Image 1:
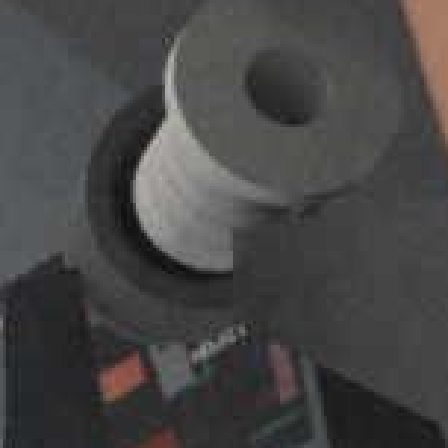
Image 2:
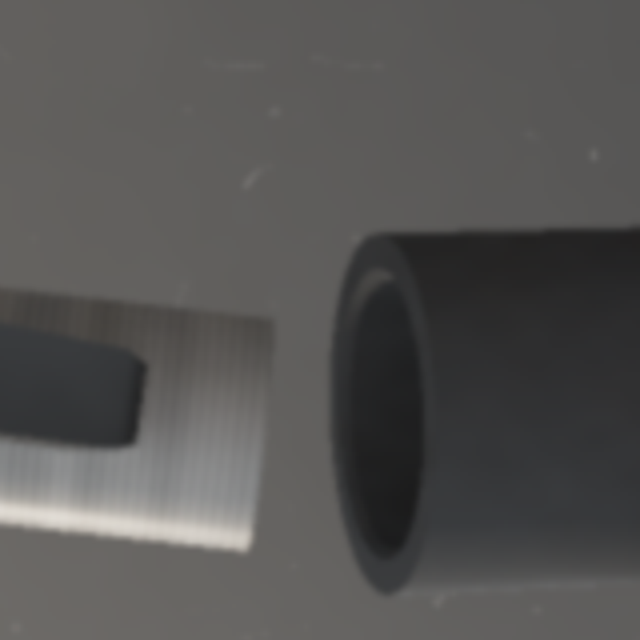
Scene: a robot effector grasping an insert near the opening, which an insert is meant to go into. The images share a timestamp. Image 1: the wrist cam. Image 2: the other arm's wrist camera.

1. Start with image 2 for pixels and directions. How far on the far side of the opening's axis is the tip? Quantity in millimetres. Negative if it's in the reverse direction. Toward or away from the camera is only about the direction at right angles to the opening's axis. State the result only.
-1.6

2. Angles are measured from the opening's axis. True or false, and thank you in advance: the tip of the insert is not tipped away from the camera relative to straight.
True

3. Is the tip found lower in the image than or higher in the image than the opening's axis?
lower

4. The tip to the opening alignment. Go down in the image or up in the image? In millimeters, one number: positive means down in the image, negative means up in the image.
-0.7

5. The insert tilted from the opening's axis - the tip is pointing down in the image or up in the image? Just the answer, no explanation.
down

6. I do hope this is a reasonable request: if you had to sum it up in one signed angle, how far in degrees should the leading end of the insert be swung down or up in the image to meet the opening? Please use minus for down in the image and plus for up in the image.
+9°
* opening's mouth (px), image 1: (204, 192)
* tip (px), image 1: (209, 198)
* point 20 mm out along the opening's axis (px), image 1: (246, 136)
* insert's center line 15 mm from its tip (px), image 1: (271, 109)
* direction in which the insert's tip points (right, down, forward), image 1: [-0.14, 0.33, 0.93]
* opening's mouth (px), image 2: (379, 415)
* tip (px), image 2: (259, 434)
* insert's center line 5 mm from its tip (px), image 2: (157, 423)
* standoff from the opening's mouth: 6.6 mm
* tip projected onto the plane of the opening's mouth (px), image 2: (389, 429)
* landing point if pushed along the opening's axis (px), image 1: (196, 214)
